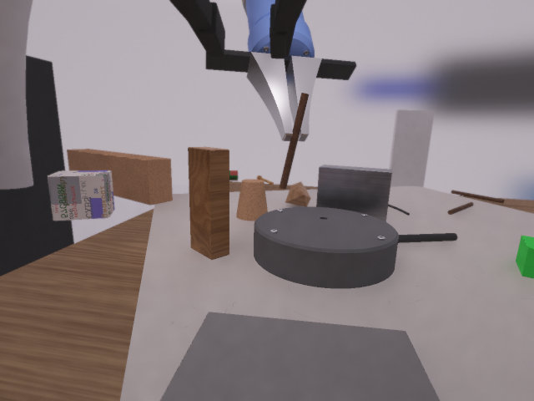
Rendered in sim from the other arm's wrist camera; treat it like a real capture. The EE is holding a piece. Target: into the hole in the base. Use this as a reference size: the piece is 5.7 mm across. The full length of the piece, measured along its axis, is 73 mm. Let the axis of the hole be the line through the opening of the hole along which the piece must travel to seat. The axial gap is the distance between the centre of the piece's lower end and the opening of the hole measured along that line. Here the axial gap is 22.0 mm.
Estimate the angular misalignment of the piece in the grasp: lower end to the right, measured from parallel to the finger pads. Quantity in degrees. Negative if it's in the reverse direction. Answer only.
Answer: -11

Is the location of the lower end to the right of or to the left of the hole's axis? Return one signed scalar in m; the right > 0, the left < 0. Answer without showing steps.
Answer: -0.0334

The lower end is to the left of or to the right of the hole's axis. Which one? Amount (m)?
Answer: left, 0.0334 m

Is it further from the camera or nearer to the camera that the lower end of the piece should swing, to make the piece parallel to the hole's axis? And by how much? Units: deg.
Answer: further, 3 deg

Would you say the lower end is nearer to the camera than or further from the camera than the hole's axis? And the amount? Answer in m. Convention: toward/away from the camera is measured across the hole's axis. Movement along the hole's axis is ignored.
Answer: Unclear from this view: somewhere between 0.0070 m nearer and 0.0060 m further. I'd look again from closer, or from another side.

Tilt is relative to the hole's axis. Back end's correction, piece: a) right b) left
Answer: b

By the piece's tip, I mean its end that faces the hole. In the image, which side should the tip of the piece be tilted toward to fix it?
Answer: Right

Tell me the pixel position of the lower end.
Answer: (282, 188)

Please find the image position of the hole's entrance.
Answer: (323, 218)

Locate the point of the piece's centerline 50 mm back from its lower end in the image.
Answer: (297, 124)

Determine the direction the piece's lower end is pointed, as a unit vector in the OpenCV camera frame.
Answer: [-0.22, 0.96, 0.19]

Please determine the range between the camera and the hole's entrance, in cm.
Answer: 24.4 cm

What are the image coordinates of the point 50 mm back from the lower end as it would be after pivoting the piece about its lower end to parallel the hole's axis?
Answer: (285, 122)

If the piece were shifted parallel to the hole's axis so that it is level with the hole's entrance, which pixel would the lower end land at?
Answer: (281, 215)

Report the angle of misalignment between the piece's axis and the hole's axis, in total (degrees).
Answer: 11 deg
